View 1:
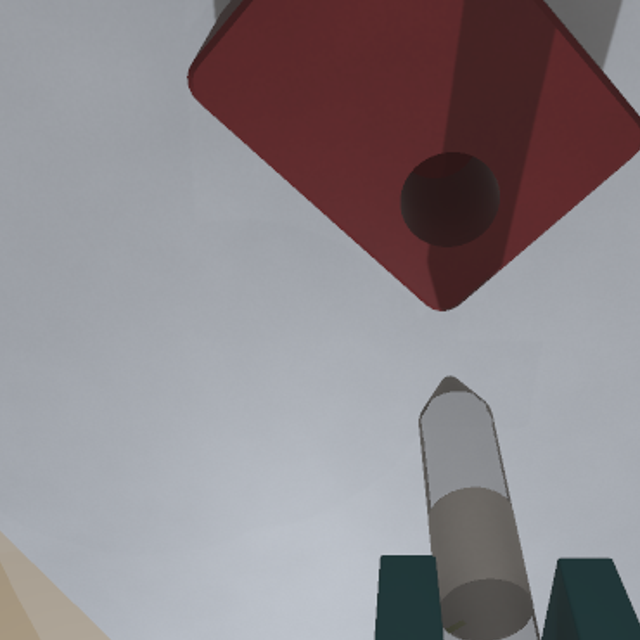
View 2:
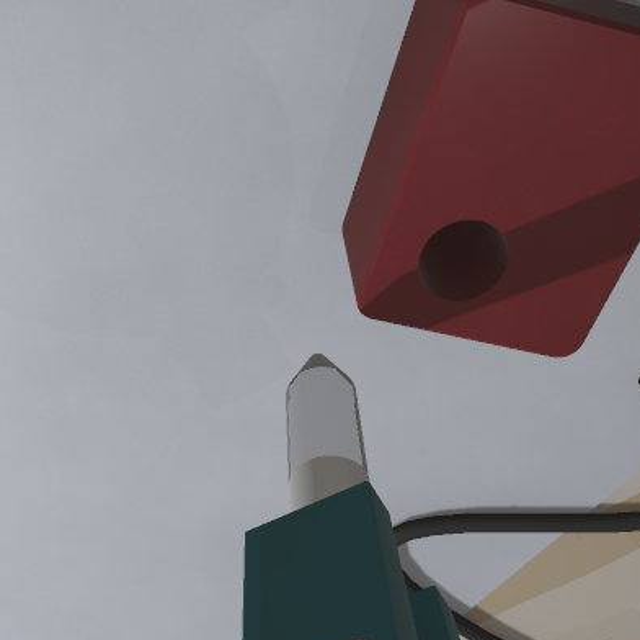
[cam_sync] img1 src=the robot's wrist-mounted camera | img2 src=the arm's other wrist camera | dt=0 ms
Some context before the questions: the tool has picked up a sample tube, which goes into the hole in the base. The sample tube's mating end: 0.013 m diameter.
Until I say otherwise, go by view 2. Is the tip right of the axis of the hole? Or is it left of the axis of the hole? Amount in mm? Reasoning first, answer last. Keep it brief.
Tip at [317, 360], hole at [463, 261]
Gap along the axis ≈ 7.1 mm
Pushed straight in, it lands at [315, 340]
Its miss has a component of 163.1 px left
Scale that way ≈ 5.19 px/mm
Offset = 163.1 / 5.19 = 31.4 mm
Answer: Left, 31.4 mm
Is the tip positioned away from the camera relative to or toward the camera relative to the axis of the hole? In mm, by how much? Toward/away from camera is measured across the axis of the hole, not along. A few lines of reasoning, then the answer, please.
View 2: tip at [317, 360], hole at [463, 261]
View 1: tip at [449, 382], hole at [449, 201]
Let g be the gap along the axis, d the offset away from view 2's camera, and s the offset to the right in view 2
s ≈ -31.4 mm
In view 2 it looks 5.4 mm out along the axis: 0.5 g + 0.85 d + 0.17 s = 5.4
In view 1 it looks -6.9 mm across the axis (right is positive): 0.89 d + 0.45 s = -6.9
Solving: g = 7.7 mm, d = 8.1 mm
Answer: Away, 8.1 mm
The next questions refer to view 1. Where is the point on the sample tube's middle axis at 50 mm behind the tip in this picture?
[481, 588]
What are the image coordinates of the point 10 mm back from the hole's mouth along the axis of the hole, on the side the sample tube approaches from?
[455, 225]
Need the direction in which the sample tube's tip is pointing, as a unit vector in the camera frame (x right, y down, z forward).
[-0.02, -0.61, 0.80]
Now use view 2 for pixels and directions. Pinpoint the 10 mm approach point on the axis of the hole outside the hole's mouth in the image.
[474, 286]
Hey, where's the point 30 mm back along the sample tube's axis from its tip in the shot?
[326, 461]
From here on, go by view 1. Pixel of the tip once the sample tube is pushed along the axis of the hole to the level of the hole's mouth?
[446, 362]
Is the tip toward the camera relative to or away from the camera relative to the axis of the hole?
Away
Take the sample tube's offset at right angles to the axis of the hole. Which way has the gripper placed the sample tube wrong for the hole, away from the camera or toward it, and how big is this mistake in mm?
Away from the camera, 32.0 mm.
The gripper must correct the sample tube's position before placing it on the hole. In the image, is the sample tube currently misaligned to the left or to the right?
To the left
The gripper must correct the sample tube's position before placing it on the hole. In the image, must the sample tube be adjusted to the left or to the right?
To the right
